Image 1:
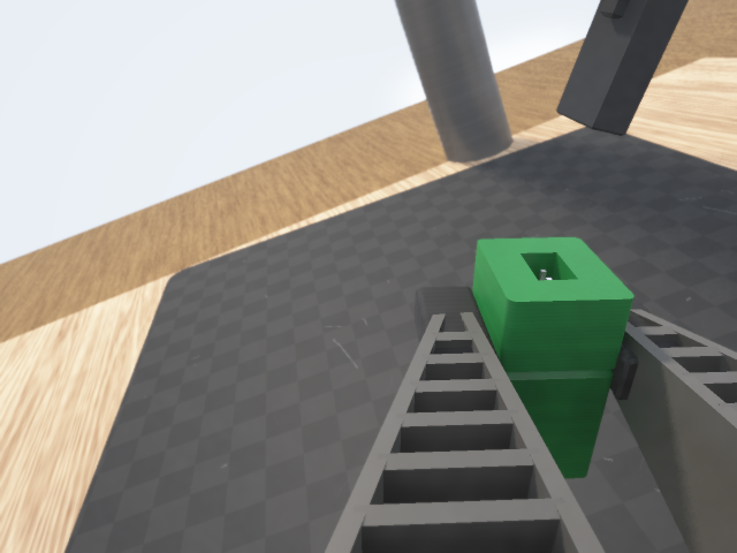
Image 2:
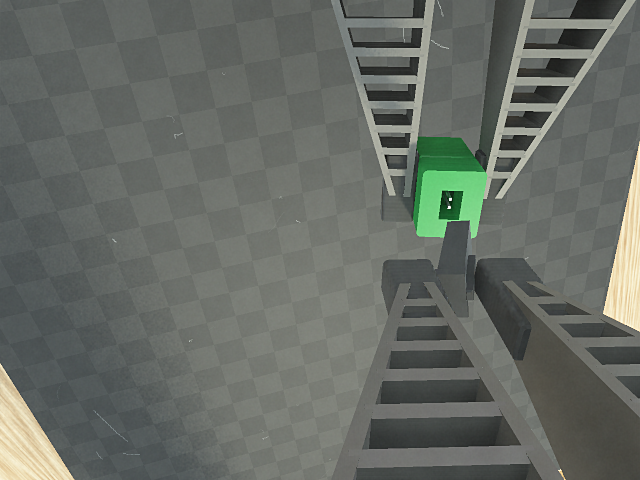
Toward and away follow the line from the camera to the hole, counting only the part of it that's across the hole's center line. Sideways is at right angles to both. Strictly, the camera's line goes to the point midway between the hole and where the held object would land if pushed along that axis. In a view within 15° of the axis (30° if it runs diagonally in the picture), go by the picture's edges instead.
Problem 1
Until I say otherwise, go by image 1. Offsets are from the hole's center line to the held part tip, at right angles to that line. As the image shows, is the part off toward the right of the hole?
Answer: Yes

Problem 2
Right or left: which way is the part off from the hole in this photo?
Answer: It's off to the right.

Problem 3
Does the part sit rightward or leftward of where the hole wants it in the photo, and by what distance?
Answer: Rightward, 2.0 mm

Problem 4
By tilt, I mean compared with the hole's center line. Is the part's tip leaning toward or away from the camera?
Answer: It's leaning toward the camera.

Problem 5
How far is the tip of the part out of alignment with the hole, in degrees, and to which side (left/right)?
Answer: 13 degrees, left
